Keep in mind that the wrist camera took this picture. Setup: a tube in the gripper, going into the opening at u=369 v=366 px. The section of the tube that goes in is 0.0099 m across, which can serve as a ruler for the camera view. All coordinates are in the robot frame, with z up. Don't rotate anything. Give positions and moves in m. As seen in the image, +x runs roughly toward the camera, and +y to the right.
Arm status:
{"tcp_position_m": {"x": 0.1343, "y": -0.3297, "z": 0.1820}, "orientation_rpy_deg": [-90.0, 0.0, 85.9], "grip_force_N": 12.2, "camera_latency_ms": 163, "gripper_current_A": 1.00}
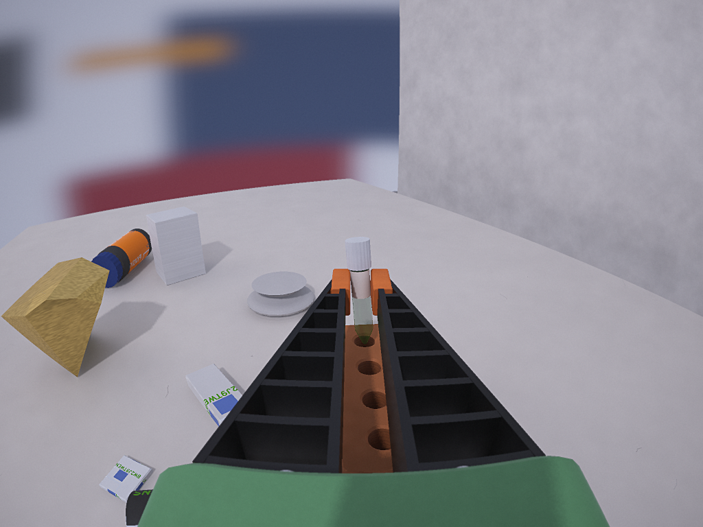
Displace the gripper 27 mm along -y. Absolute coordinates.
{"x": 0.1343, "y": -0.3567, "z": 0.1820}
